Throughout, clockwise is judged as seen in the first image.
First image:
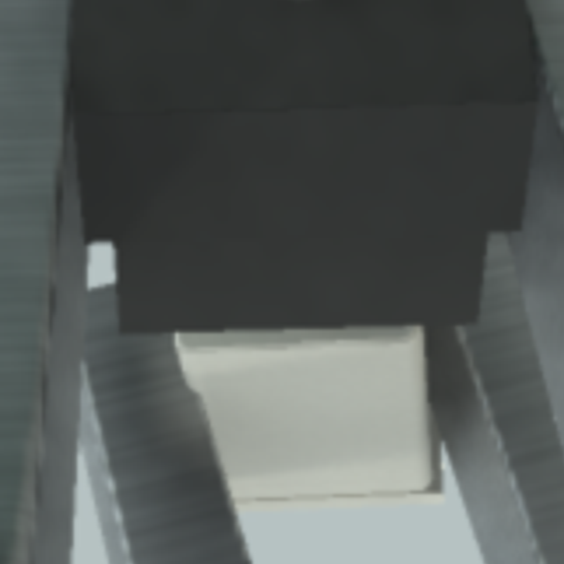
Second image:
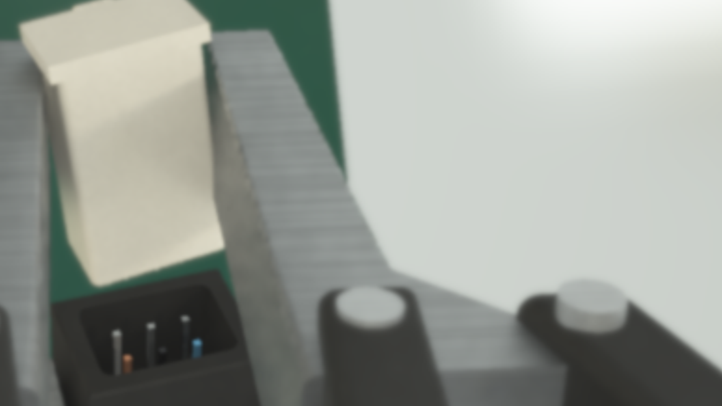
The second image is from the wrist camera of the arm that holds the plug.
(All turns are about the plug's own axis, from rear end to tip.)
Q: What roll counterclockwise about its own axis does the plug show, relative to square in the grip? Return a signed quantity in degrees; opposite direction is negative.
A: -16
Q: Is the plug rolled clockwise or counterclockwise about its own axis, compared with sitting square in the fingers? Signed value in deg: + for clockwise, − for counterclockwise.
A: 16
